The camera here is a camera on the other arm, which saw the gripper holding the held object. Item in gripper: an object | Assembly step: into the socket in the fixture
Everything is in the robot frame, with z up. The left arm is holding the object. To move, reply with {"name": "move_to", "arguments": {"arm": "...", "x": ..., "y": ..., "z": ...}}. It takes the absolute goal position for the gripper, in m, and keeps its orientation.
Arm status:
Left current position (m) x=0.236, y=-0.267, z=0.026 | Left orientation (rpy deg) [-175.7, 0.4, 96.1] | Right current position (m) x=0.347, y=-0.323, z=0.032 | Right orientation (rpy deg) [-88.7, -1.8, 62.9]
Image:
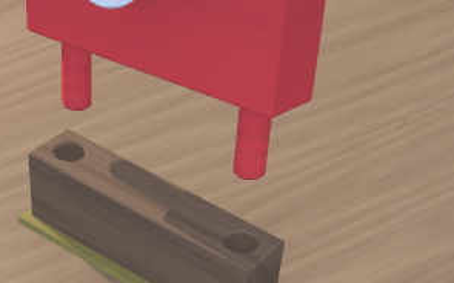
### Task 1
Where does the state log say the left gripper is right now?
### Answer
x=0.236, y=-0.267, z=0.026

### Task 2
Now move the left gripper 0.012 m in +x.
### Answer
{"name": "move_to", "arguments": {"arm": "left", "x": 0.248, "y": -0.267, "z": 0.026}}
